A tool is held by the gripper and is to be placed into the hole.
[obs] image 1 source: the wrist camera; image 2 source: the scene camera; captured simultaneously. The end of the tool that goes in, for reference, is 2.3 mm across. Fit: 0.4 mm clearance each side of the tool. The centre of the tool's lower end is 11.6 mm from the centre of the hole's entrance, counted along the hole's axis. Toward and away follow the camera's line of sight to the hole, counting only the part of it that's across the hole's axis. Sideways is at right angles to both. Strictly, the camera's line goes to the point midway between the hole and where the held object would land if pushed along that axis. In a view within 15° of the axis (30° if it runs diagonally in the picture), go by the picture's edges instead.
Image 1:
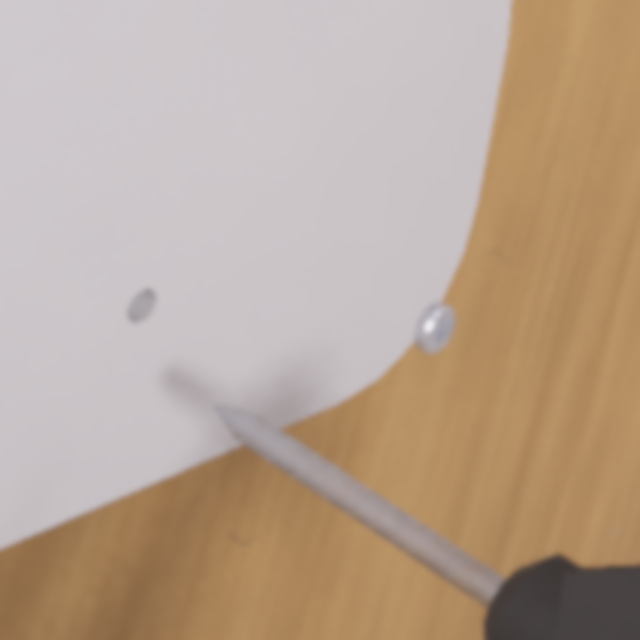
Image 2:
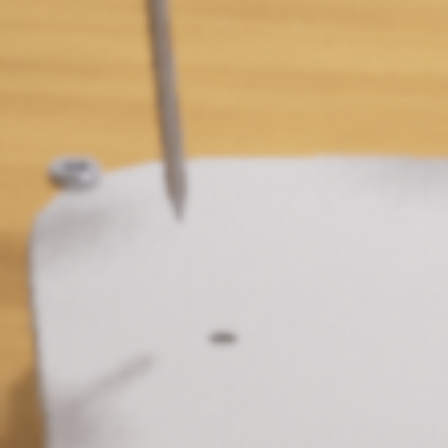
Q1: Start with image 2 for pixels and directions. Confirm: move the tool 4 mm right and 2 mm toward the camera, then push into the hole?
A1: No. Swing the tool's rear end 6.5° right, pivoting on its tip. Then make that move, and push it straight in.
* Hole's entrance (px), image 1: (142, 306)
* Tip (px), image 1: (214, 405)
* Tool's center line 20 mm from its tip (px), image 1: (397, 527)
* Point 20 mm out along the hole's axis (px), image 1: (321, 384)
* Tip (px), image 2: (180, 223)
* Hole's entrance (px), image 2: (222, 338)
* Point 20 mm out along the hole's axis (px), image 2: (226, 152)
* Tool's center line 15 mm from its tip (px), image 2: (164, 80)
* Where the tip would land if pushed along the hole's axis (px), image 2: (178, 329)
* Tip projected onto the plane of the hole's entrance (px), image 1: (113, 358)
